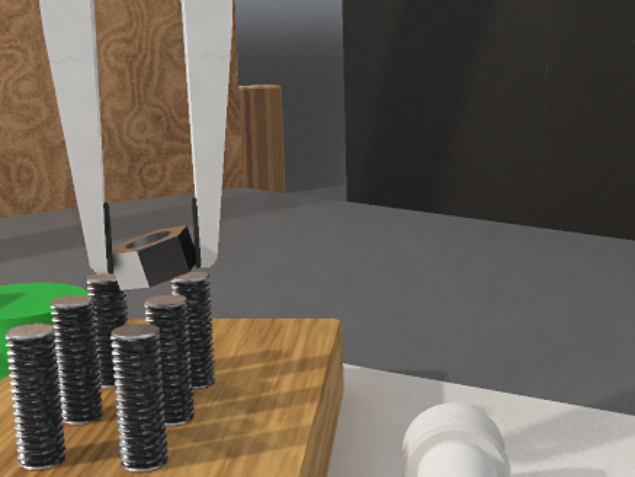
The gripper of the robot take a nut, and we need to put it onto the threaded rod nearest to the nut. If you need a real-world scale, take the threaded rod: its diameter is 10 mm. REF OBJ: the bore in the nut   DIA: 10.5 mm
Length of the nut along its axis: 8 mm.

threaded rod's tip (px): [165, 299]
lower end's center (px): [160, 275]
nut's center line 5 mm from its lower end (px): [153, 254]
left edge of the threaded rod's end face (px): [144, 301]
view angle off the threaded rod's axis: 76°
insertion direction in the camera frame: [0.03, 0.98, 0.19]
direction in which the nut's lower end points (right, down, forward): [0.29, 0.93, 0.23]
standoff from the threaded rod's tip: 6 mm
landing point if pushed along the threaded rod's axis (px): [162, 304]
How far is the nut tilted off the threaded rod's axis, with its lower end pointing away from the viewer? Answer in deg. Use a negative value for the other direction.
0
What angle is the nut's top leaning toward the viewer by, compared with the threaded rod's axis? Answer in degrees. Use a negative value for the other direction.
0
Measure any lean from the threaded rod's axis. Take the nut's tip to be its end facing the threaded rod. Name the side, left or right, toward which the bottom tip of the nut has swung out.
right
